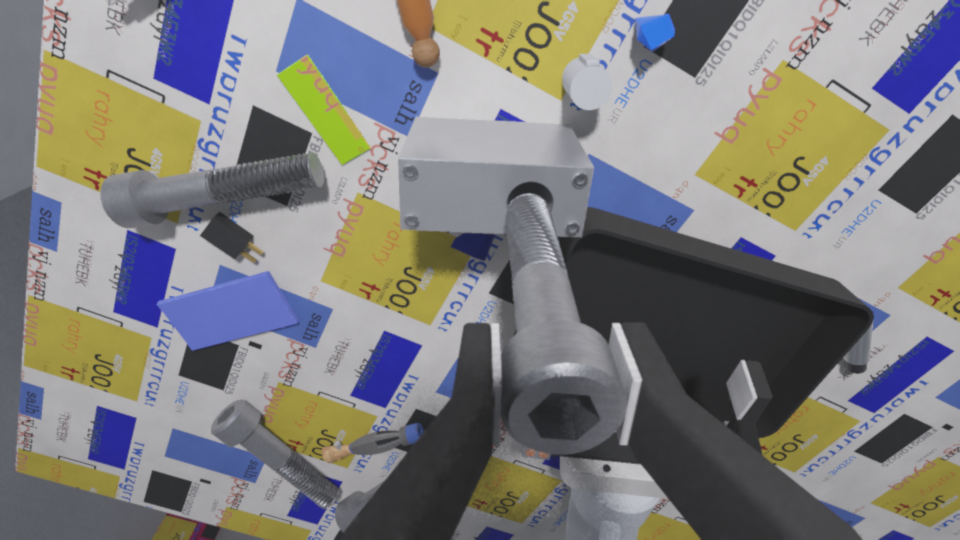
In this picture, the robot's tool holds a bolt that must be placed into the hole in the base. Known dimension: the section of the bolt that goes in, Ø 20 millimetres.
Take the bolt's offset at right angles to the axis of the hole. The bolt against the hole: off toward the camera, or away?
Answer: away

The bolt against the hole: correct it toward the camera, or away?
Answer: toward the camera

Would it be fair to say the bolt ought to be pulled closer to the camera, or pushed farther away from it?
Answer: pulled

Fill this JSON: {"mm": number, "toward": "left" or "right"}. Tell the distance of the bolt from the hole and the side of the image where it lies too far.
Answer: {"mm": 1.7, "toward": "left"}

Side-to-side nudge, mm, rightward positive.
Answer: 1.7 mm
